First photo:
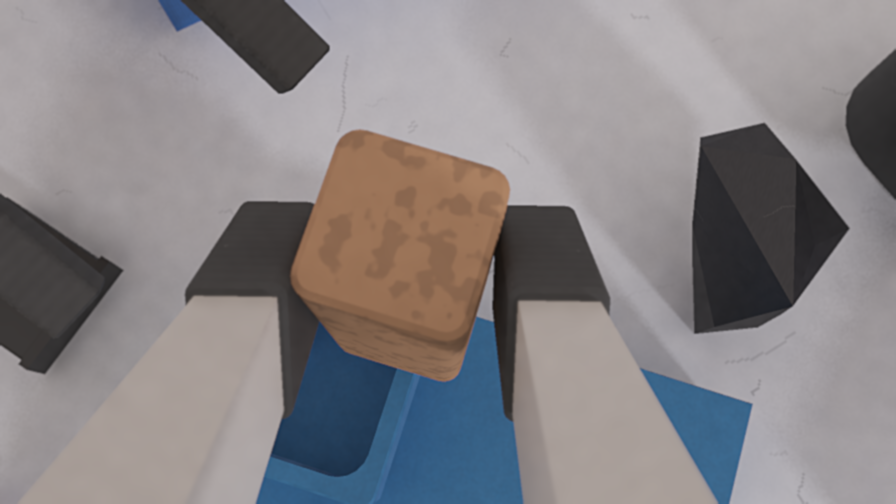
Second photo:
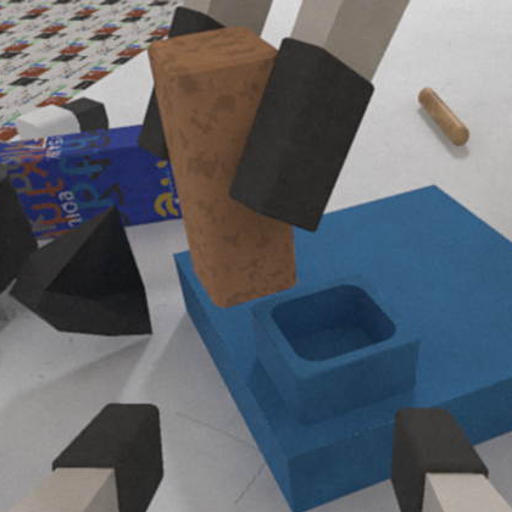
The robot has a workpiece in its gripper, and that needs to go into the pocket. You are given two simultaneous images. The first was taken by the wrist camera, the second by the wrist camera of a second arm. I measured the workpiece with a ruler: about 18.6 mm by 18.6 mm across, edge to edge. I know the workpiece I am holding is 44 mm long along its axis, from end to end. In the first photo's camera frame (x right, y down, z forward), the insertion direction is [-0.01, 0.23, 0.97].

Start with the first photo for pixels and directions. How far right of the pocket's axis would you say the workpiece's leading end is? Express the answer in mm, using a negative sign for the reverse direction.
15.8
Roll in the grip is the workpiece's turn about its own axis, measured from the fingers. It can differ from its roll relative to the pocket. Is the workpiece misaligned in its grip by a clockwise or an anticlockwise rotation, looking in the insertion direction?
Clockwise
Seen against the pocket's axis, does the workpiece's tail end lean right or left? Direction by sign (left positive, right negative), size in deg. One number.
0
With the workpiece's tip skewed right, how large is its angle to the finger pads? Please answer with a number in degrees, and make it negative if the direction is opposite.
0
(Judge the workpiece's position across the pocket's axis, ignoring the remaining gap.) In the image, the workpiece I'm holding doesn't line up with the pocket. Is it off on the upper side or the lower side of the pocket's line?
upper
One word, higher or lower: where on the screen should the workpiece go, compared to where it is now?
lower
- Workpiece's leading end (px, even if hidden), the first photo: (413, 307)
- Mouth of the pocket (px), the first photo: (311, 387)
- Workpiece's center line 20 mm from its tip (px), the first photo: (409, 279)
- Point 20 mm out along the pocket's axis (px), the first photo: (290, 374)
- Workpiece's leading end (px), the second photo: (244, 278)
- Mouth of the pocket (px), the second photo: (332, 320)
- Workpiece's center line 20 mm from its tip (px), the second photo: (231, 188)
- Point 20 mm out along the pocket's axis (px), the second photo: (329, 238)
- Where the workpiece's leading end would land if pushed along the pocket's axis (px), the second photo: (249, 311)
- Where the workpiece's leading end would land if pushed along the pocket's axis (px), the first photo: (414, 316)
